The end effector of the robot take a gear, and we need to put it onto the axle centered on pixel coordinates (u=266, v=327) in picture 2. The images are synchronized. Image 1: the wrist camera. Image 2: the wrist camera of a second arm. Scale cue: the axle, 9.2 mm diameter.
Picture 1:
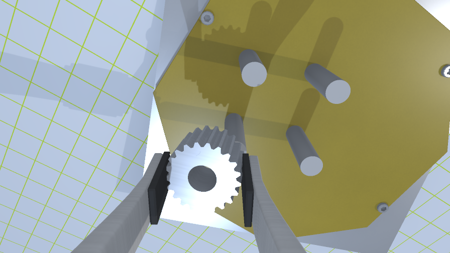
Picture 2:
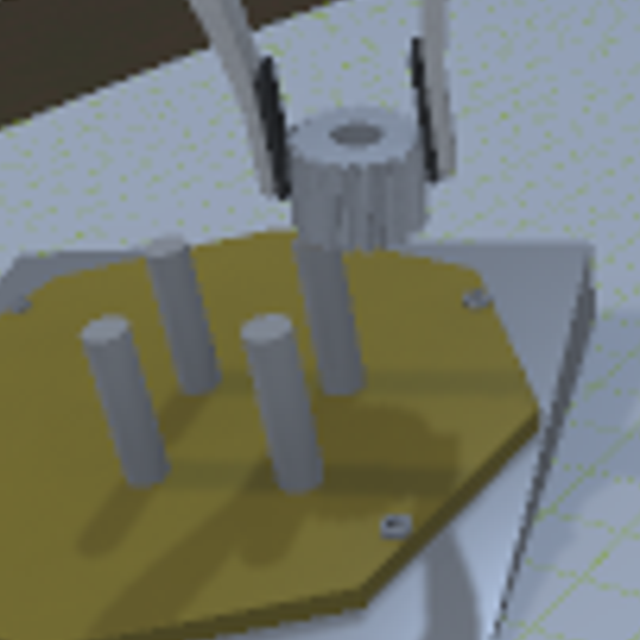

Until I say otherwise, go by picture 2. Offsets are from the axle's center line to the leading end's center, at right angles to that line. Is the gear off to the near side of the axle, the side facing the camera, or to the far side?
far
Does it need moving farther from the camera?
No.
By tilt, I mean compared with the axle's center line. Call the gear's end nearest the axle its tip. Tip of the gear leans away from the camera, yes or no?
Yes
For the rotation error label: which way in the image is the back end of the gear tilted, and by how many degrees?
Right, 6°
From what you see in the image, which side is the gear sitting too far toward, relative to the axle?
The right
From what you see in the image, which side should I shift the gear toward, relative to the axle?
The left
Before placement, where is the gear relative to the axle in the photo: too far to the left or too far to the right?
It's too far to the right.
